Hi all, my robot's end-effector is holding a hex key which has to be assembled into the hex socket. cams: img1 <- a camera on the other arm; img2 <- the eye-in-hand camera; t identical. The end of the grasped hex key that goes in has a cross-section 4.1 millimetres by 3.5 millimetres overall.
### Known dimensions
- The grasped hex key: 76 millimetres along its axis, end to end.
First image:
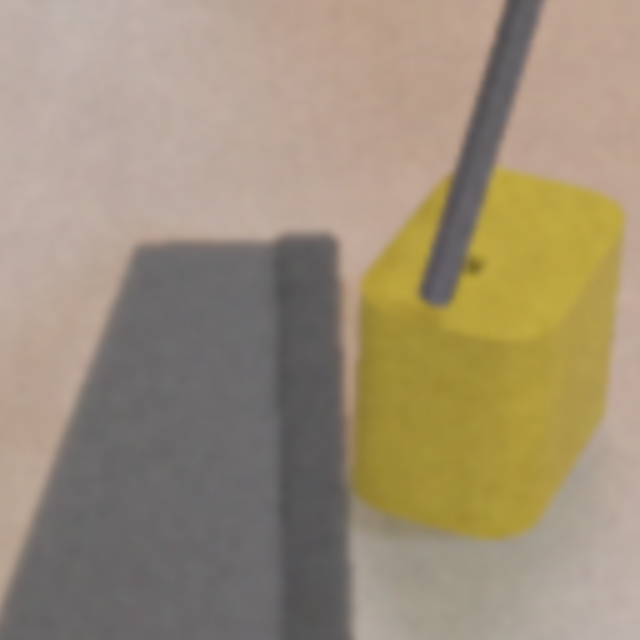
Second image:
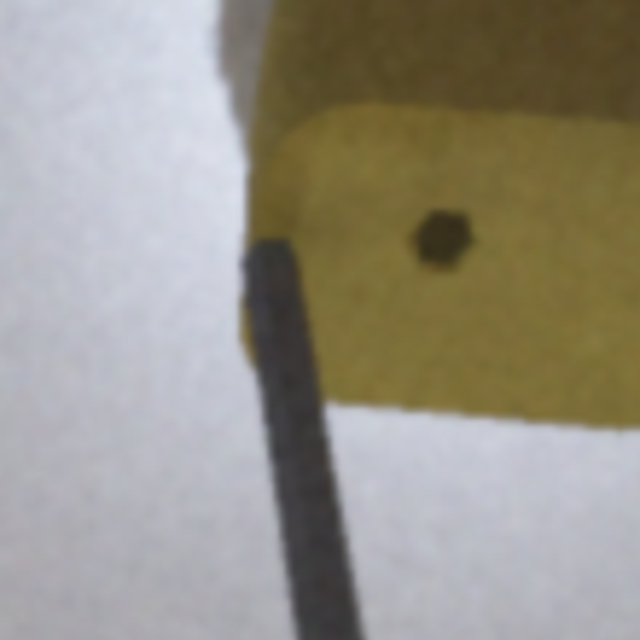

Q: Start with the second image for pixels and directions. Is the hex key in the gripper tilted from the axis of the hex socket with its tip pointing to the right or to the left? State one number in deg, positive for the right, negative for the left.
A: -6.1
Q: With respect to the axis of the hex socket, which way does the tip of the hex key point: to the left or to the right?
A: left
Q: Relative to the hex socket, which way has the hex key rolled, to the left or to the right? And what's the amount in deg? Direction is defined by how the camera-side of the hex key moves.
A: left, 0.2°
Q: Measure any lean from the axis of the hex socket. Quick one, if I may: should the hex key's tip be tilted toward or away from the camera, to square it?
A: Away
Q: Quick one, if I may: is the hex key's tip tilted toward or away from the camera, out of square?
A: Toward
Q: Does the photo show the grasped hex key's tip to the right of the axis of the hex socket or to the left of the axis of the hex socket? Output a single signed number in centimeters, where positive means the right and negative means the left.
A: -1.14
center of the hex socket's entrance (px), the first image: (463,263)
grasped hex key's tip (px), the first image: (434,299)
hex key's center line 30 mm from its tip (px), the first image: (513,38)
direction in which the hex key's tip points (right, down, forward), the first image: [-0.22, 0.86, 0.45]
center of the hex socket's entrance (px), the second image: (443,240)
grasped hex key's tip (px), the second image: (268,257)
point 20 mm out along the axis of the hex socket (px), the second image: (458,404)
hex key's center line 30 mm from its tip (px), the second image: (322,591)
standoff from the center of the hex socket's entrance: 0.23 cm
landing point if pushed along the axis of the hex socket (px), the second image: (269,241)
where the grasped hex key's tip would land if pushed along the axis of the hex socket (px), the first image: (433,318)
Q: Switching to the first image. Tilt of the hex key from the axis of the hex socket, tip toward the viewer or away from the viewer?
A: toward
